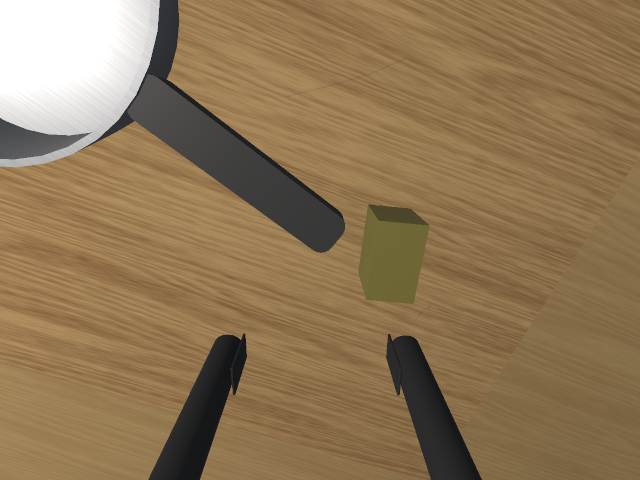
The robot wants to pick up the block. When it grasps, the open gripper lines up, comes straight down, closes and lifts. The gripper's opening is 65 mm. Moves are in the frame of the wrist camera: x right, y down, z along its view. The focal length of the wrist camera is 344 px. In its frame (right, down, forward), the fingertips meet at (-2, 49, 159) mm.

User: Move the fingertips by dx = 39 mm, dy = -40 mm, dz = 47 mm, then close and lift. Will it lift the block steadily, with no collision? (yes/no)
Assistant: yes

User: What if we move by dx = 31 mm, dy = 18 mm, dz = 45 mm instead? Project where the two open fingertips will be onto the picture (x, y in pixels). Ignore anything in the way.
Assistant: (315, 353) and (425, 353)

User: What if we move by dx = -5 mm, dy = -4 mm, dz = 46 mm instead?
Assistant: (254, 315) and (363, 315)
